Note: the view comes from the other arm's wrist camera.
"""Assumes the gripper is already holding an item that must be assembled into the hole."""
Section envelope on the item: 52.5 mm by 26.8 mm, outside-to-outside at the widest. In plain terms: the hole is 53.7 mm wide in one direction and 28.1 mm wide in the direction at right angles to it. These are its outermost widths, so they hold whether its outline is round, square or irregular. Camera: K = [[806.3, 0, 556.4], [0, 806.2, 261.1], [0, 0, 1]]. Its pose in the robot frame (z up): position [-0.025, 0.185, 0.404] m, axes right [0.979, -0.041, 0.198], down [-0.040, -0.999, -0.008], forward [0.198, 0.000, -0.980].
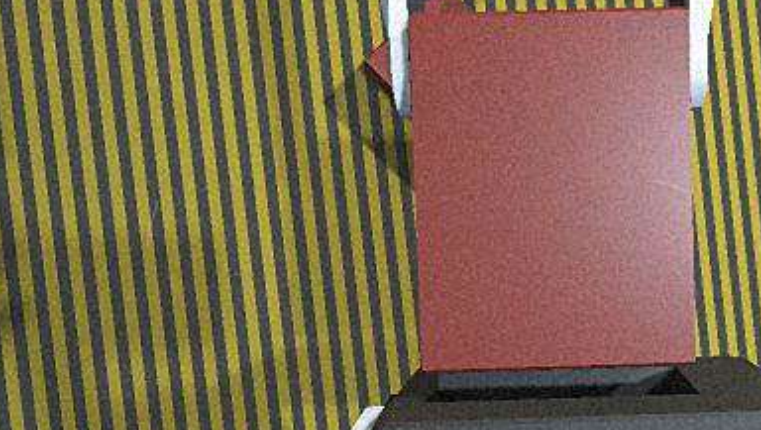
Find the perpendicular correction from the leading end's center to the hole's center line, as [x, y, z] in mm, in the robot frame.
[0.0, 0.0, 0.0]
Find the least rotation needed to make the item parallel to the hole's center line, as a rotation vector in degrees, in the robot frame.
[0, 0, 0]
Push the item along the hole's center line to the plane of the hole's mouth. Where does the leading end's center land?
(558,382)
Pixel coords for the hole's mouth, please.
(558,382)
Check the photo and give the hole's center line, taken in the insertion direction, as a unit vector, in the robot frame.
[0.00, -1.00, -0.06]
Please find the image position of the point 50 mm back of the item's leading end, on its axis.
(551,115)
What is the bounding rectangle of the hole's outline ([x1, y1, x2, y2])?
[419, 366, 700, 402]
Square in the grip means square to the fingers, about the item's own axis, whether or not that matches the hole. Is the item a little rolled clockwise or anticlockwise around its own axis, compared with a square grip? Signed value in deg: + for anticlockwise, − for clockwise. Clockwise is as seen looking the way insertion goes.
0
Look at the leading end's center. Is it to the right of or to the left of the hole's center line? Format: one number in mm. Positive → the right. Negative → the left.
0.0
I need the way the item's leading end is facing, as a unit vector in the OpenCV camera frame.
[0.03, 1.00, 0.06]
